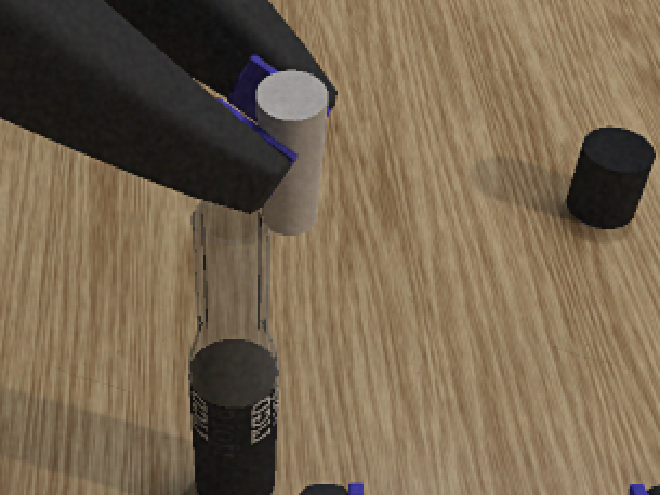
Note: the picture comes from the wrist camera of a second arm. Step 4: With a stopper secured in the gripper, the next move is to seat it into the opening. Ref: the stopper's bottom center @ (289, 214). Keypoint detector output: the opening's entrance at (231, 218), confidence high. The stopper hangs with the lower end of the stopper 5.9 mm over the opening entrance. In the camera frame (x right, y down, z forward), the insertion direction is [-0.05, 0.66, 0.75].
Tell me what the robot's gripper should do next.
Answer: Tilt the stopper's top 6.9 degrees away from the camera, pivoting on its bottom. Move the stopper 13 mm left and 5 mm away from the camera. Then push it straight in.
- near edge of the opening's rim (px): (230, 239)
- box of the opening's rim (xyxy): [201, 199, 261, 239]
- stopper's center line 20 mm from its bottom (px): (290, 150)
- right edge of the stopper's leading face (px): (317, 214)
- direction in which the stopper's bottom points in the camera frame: [-0.04, 0.57, 0.82]
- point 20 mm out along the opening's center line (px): (230, 148)
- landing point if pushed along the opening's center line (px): (288, 234)
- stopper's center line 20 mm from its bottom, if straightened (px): (292, 142)
